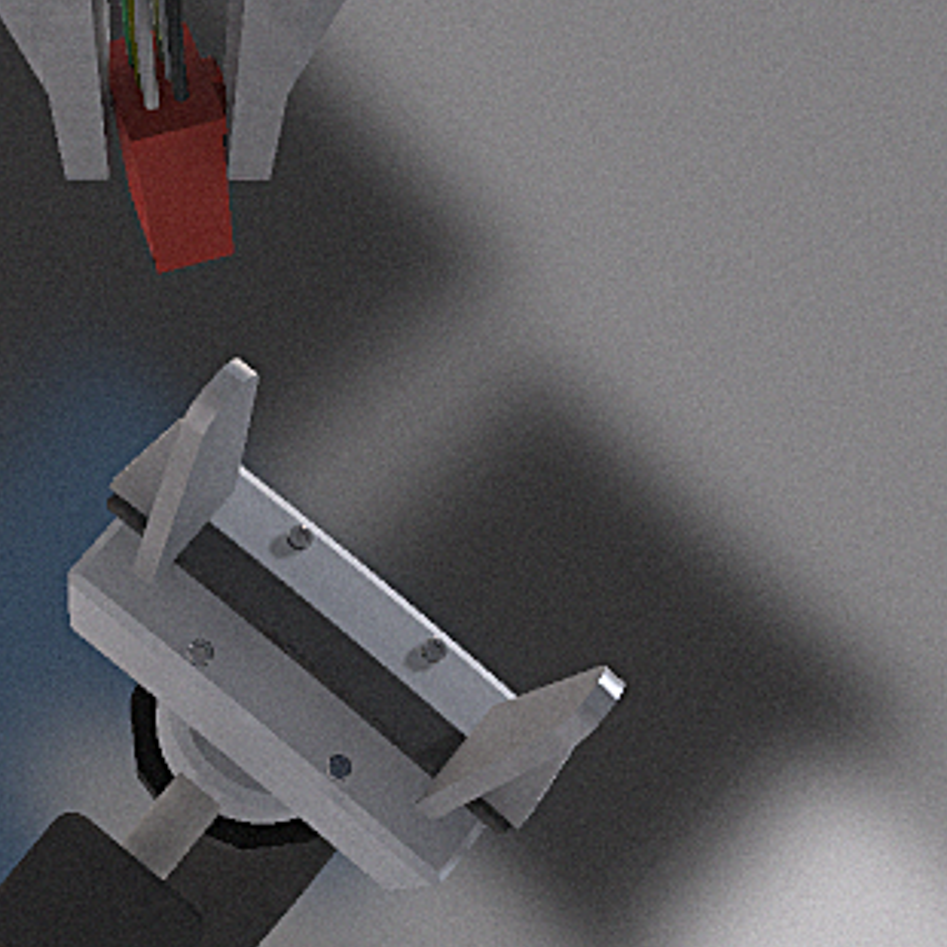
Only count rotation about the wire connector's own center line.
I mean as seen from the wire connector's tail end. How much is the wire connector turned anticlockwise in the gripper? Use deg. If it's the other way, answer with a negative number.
15
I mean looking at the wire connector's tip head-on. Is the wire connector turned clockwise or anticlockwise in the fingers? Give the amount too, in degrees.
Clockwise, 15°
